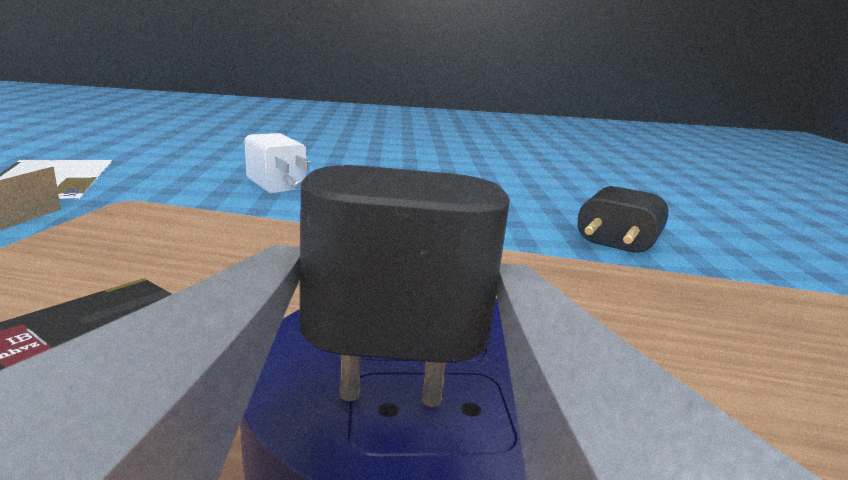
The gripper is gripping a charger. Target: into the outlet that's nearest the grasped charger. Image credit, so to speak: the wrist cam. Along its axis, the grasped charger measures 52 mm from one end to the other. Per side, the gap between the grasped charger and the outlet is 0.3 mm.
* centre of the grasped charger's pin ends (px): (390, 399)
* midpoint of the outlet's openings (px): (430, 409)
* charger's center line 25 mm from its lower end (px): (397, 303)
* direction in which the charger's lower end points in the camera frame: [-0.09, 0.93, 0.36]
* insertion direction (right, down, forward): [-0.07, 0.93, 0.36]
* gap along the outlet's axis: 0 mm
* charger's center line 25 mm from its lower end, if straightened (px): (395, 303)
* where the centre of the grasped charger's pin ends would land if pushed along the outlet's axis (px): (390, 401)
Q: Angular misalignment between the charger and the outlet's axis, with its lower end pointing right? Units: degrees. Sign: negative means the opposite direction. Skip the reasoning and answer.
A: -1.1
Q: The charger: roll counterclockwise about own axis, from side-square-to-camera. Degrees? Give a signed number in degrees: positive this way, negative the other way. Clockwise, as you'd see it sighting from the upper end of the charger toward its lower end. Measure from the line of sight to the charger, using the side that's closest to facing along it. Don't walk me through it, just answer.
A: -1.2
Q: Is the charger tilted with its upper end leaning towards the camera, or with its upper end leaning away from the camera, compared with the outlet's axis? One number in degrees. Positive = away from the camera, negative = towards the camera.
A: +0.4
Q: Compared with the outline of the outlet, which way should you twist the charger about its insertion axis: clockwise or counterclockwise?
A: Twist it counterclockwise.
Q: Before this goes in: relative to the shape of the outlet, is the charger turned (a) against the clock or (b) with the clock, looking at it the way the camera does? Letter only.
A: b
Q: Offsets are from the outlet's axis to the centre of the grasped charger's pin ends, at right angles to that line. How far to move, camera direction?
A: 2 mm toward the camera.
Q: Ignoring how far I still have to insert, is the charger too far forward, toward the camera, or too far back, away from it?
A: It's too far back.
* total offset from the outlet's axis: 9 mm
